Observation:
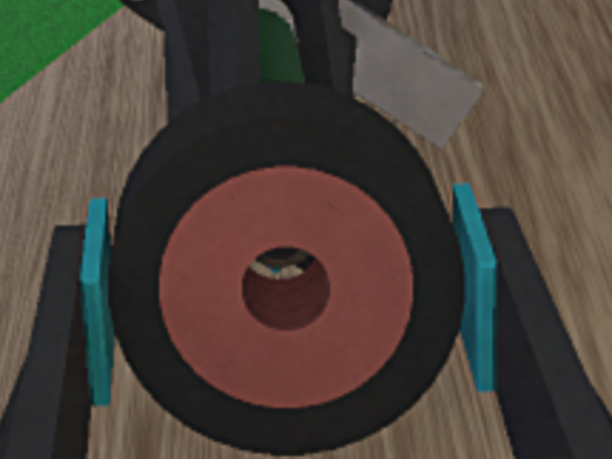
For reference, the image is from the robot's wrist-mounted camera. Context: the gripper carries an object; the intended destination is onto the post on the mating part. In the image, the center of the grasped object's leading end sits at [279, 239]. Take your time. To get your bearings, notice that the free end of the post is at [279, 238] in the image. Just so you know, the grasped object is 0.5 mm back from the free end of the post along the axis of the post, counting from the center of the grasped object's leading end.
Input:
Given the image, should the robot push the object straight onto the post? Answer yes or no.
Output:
Yes. It's lined up and straight, so push it straight on.
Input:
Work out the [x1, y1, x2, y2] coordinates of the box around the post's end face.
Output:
[257, 217, 301, 260]
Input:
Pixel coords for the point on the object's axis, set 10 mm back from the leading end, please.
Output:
[284, 279]
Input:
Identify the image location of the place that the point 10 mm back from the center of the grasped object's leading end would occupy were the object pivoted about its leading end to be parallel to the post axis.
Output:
[284, 279]
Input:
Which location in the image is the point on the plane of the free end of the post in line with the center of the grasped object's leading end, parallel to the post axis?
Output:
[279, 237]
